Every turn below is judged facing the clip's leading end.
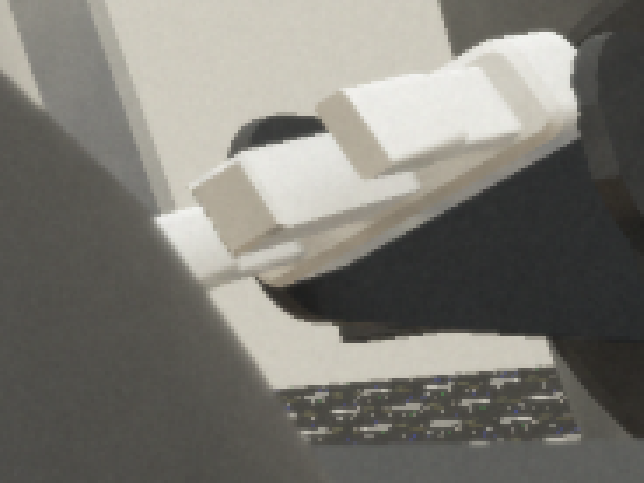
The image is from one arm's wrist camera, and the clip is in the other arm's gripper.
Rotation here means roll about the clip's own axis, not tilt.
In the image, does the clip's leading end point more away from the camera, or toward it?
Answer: toward

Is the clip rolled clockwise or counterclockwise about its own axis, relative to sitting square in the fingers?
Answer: counterclockwise
